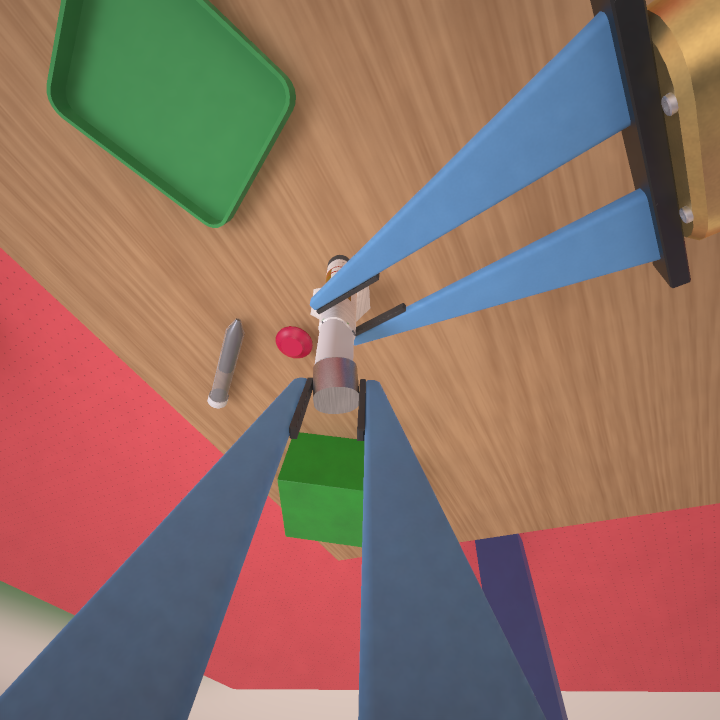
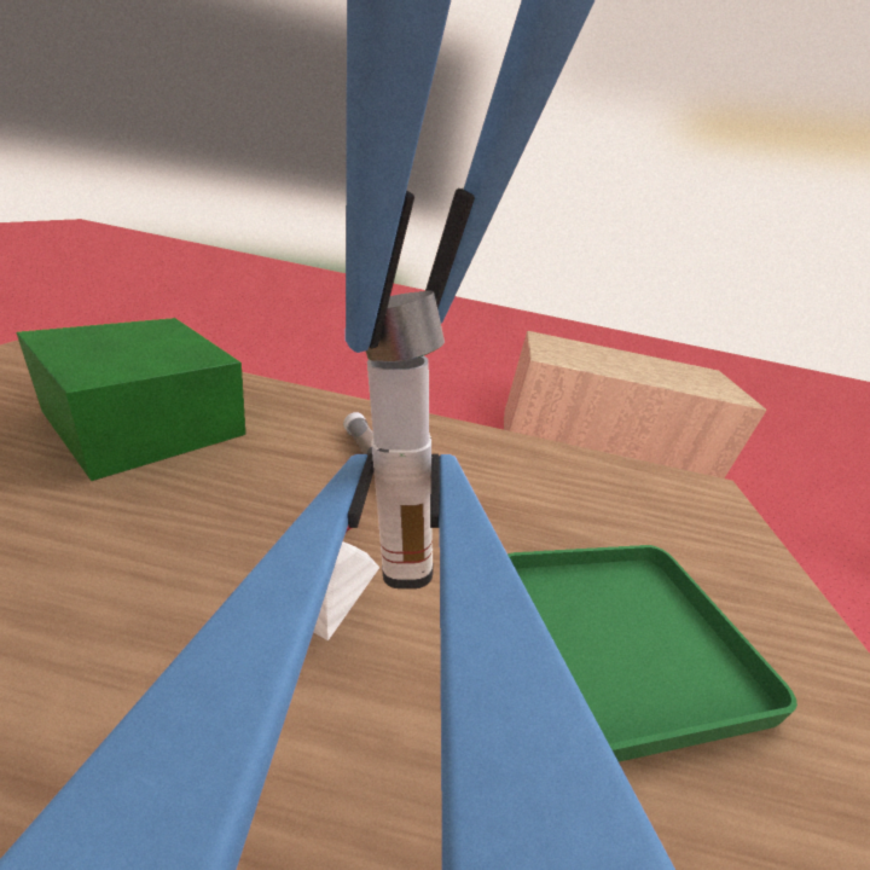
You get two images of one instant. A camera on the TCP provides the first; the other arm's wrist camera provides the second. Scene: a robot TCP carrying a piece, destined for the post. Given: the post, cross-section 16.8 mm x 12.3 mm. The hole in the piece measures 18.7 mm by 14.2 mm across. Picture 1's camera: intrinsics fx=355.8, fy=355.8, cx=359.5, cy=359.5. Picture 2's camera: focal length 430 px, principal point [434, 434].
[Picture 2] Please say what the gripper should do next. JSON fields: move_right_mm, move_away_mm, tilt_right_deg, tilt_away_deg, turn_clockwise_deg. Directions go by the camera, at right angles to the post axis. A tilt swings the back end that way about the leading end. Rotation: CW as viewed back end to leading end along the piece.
{"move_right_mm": -2.2, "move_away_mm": 3.7, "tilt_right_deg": 12, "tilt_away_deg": -5, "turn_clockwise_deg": -39}
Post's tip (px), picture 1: [333, 371]
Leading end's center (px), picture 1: [335, 372]
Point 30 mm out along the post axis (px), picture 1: [328, 433]
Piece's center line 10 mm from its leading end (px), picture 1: [336, 394]
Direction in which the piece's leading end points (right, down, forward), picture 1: [-0.08, -0.83, 0.56]
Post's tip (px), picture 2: [397, 361]
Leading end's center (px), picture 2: [405, 350]
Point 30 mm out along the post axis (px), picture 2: [392, 242]
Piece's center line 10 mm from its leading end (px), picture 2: [395, 312]
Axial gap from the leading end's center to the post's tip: 4.3 mm
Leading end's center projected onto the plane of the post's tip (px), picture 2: [406, 365]
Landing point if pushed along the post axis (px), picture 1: [335, 364]
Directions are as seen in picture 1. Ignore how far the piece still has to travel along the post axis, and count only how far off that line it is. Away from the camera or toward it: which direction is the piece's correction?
Away from the camera.
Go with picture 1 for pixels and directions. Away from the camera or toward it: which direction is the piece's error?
Toward the camera.
